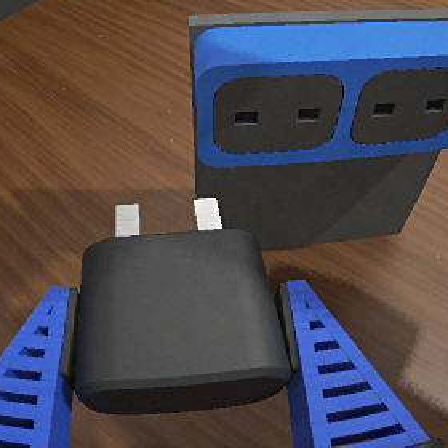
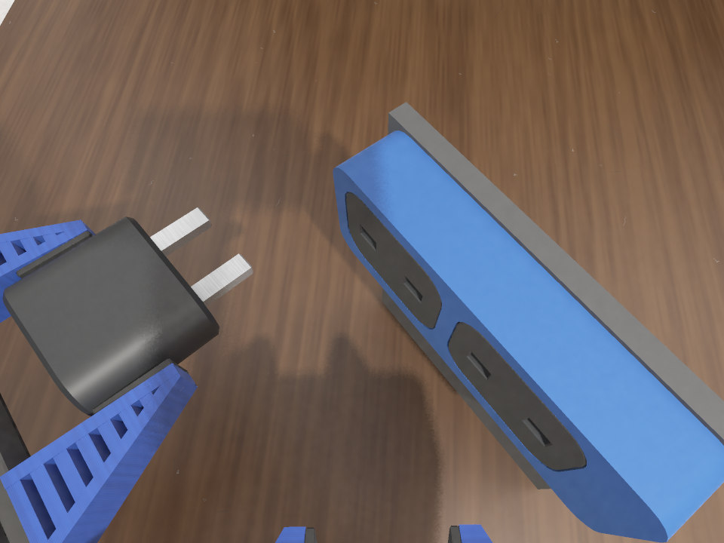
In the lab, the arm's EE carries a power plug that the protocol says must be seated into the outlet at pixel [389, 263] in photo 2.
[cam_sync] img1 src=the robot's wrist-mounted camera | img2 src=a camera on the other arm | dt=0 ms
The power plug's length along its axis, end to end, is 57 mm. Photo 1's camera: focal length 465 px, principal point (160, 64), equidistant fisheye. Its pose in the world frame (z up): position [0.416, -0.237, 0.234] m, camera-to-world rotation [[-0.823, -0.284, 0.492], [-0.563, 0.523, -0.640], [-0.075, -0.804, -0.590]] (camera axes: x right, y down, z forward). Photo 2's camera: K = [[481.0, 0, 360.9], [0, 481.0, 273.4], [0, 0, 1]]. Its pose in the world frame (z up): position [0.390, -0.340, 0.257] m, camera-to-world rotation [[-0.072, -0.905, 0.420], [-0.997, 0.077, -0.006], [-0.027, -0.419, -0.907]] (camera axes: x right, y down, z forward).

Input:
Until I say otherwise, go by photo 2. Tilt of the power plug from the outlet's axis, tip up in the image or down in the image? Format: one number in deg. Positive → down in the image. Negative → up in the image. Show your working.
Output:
Tip at (226, 239)
50 mm back along its center line: (76, 339)
If it were straight, that would be at (76, 331)
The difference has a component of 8.7 px down in the image
At about 3.58 px/mm, that's 8.7 / 3.58 = 2.4 mm
Its back end leans asin(2.4 / 50) = 3° that way, so its tip points up in the image
So: -3
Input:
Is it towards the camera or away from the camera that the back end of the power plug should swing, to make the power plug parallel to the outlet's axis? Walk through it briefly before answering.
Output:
Tip at (226, 239)
50 mm back along its center line: (76, 339)
If it were straight, that would be at (76, 331)
The difference has a component of 6.8 px towards the camera
At about 1.17 px/mm, that's 6.8 / 1.17 = 5.8 mm
Its back end leans asin(5.8 / 50) = 7° that way, so its tip points away from the camera
So: Away
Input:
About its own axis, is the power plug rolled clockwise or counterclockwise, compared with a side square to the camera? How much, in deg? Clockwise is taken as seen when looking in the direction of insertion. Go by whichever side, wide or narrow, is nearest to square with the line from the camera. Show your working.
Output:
Across its tip, its midline runs from (200, 210) to (253, 269)
Square to the camera, that would run from (198, 201) to (252, 275)
So it's rolled about 31° counterclockwise
So: 31° counterclockwise
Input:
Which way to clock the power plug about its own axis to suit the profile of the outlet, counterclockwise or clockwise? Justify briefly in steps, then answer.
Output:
Across its tip, its midline runs from (200, 210) to (253, 269)
Matched to the outlet, that would run from (200, 210) to (253, 268)
So it's rolled about 2° clockwise
So: Counterclockwise
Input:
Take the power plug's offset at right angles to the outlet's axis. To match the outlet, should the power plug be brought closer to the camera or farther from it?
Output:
Closer
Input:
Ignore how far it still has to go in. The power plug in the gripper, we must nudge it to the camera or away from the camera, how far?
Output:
To the camera, 16.5 mm.
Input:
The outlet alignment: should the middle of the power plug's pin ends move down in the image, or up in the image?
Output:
Down
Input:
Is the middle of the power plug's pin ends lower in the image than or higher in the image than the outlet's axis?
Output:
Higher
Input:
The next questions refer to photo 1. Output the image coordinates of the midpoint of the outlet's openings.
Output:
(277, 117)
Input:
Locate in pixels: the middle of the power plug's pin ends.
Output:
(166, 205)
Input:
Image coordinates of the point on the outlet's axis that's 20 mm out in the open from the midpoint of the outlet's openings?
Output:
(287, 160)
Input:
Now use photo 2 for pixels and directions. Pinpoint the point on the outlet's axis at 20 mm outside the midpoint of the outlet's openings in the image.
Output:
(336, 300)
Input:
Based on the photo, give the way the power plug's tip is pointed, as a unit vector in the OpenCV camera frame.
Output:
[0.74, -0.58, 0.34]
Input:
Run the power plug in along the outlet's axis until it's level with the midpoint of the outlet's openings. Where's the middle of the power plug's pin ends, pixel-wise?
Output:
(319, 181)
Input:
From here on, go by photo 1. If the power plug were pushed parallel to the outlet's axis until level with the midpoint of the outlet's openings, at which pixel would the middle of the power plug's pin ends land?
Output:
(168, 120)
